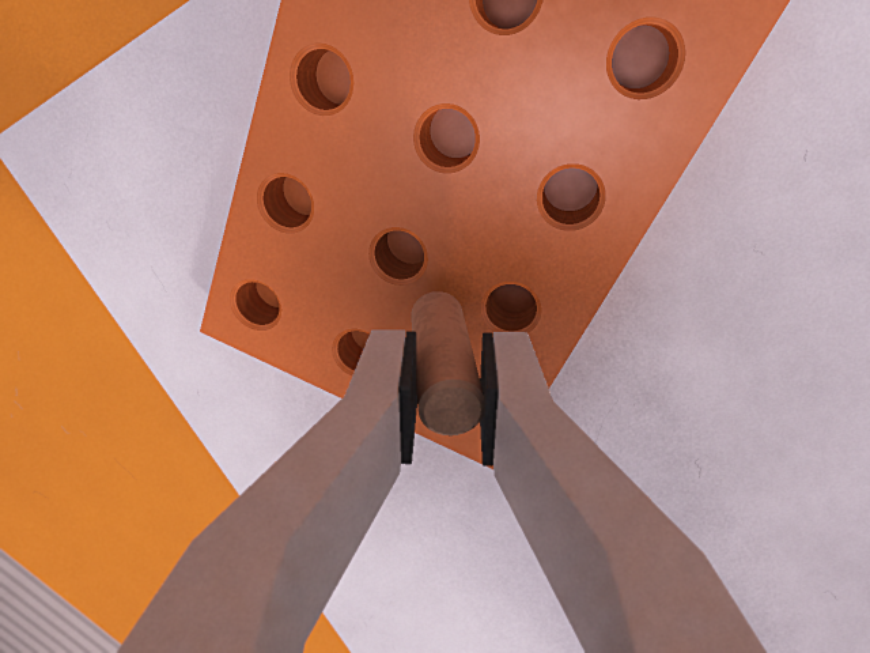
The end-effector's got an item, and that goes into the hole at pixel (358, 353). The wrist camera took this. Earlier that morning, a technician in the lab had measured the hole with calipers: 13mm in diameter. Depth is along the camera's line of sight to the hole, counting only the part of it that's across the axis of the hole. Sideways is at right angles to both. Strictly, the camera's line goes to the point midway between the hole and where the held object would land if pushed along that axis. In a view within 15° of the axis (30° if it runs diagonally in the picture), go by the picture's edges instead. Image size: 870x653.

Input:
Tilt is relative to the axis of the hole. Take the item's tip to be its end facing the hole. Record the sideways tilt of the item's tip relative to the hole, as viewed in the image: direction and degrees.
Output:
Left, 14°
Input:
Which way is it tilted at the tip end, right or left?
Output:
left
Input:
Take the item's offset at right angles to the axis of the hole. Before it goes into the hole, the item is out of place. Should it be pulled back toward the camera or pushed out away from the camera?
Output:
Pushed out
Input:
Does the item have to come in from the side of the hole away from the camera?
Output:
No
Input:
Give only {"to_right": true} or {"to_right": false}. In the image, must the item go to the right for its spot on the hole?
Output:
{"to_right": false}
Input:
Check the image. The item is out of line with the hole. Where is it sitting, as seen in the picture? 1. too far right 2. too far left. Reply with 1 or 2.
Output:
1
